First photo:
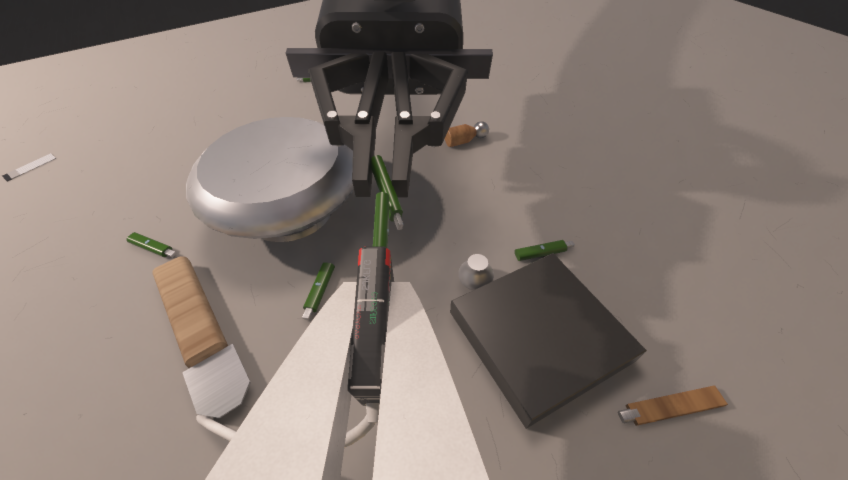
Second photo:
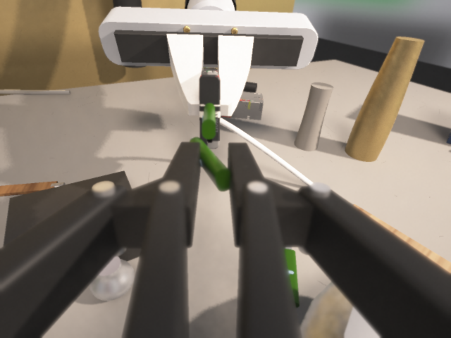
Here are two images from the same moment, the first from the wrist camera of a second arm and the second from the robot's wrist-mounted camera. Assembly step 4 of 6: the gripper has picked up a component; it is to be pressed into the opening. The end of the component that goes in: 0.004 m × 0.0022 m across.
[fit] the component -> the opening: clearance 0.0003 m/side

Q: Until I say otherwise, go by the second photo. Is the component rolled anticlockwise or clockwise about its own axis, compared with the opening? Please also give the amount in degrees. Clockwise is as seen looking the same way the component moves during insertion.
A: Can't tell exactly from this view: somewhere between 2 deg clockwise and 32 deg anticlockwise. I'd look again from closer, or from another side.
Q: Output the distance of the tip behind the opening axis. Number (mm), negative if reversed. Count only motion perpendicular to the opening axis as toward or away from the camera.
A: -5.7
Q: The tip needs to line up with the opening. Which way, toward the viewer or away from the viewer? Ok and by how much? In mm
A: away, 5.7 mm
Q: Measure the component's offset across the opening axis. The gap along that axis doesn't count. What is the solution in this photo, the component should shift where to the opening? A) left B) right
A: B
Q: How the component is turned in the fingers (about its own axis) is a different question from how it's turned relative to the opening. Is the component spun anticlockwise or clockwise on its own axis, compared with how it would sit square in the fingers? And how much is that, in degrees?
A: Unclear from this view: probably between 7 deg anticlockwise and 41 deg anticlockwise. A closer look or another angle would help.
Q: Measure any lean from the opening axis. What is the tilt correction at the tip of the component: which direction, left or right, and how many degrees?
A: Right, 19°
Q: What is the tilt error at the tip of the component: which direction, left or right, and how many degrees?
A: Left, 19°
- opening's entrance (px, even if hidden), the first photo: (382,283)
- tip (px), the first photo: (400,227)
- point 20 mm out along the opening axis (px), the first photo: (384,242)
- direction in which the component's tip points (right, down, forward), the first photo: [0.32, 0.82, -0.47]
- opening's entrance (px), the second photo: (209,138)
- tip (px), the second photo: (192,141)
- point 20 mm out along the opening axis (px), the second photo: (209,152)
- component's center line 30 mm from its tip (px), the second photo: (214,168)
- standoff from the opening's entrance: 23.8 mm
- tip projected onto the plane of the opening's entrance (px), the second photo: (195,126)
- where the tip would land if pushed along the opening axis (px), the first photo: (399,277)
